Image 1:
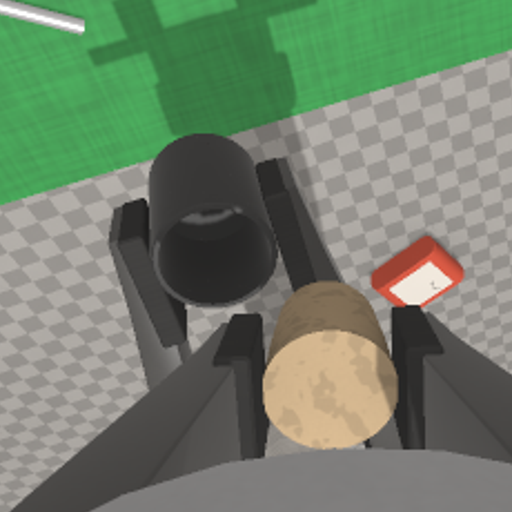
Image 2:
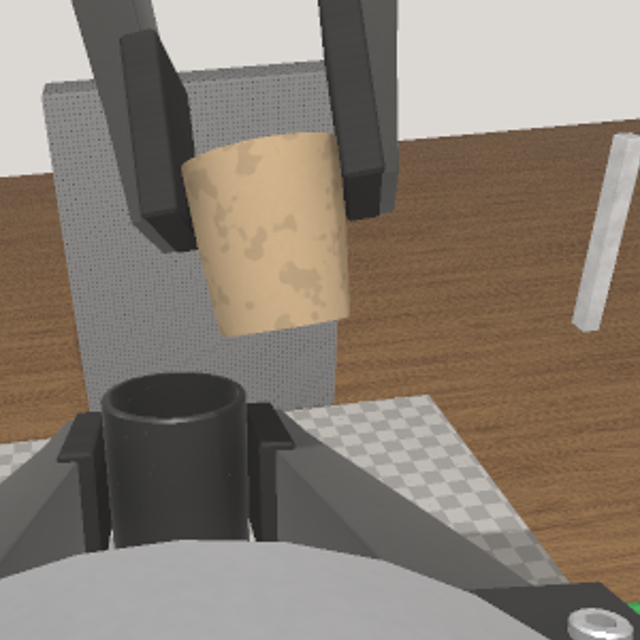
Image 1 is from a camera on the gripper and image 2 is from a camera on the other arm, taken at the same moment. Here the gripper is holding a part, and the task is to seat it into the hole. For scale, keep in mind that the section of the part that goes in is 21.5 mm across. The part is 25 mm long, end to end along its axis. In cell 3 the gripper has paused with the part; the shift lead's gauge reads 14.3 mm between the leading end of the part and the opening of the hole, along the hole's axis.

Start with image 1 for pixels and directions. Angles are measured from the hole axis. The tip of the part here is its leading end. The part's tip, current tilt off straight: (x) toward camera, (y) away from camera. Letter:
y
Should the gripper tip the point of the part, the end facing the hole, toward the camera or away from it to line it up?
Toward the camera
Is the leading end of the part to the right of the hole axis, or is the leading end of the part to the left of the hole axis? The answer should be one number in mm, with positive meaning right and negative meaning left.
18
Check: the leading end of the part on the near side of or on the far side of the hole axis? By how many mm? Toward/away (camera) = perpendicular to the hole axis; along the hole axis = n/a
far side, 12 mm
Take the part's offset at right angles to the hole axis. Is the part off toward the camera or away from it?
away
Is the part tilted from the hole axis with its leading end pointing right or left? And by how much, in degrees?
right, 8°
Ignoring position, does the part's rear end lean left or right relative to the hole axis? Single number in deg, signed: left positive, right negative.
8
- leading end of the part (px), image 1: (327,326)
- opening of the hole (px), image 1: (215,258)
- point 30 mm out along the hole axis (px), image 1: (230,355)
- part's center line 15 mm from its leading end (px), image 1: (329,363)
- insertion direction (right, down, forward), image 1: [-0.22, -0.59, 0.78]
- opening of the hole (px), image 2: (173,393)
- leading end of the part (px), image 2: (284,326)
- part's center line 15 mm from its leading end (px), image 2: (269,224)
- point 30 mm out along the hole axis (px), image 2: (163,213)
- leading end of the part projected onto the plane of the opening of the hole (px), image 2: (284,416)
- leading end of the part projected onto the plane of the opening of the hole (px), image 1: (314,285)
